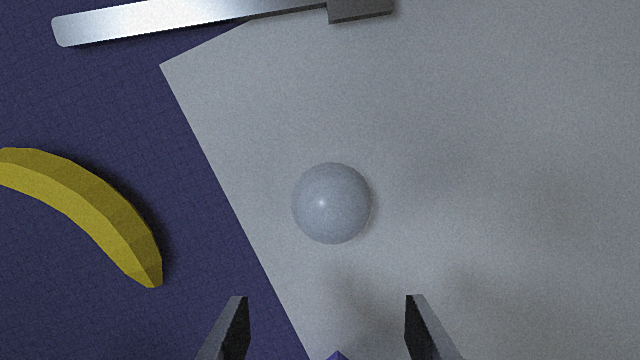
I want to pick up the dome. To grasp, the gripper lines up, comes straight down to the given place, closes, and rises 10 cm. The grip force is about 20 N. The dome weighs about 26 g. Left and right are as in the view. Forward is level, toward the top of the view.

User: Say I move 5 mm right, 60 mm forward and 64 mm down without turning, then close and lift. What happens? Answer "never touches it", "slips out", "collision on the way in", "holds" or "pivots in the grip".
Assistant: never touches it

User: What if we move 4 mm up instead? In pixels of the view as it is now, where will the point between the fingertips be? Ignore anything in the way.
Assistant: (327, 322)

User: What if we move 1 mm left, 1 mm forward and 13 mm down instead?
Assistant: (325, 297)

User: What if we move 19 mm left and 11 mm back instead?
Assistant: (283, 339)
